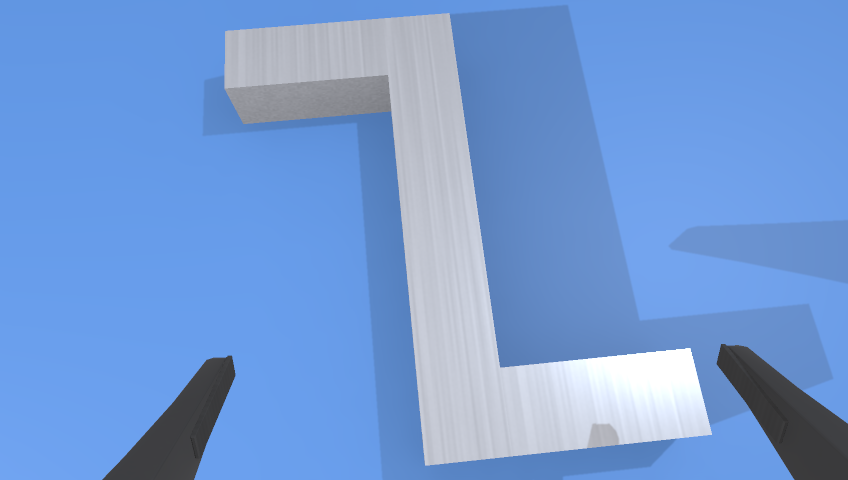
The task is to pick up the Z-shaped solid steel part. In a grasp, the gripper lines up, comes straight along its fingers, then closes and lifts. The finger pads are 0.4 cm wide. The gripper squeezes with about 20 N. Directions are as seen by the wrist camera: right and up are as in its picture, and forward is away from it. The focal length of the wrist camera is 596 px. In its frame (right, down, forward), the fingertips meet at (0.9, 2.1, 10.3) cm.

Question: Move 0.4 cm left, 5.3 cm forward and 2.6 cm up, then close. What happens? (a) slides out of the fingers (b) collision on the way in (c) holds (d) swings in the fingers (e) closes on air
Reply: c

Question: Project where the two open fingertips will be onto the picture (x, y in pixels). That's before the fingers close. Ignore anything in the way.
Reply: (283, 222) and (603, 215)

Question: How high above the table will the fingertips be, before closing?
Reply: 0.6 cm

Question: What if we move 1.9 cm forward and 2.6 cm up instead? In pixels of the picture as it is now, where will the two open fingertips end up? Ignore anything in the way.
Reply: (263, 216) and (673, 208)

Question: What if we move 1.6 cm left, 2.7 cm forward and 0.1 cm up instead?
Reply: (201, 335) and (586, 327)
